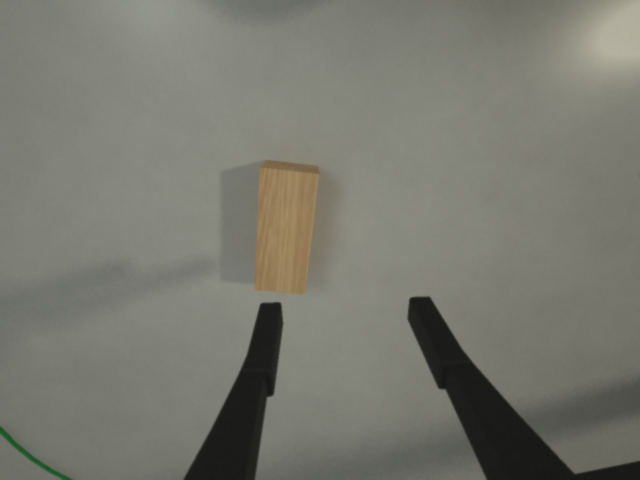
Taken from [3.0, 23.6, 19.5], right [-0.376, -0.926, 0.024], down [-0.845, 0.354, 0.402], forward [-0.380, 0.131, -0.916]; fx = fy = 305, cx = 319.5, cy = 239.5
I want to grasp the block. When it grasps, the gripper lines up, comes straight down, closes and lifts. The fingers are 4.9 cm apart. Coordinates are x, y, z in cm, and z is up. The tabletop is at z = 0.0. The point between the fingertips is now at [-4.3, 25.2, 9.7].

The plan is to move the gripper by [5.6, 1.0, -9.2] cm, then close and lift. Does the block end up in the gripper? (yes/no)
no
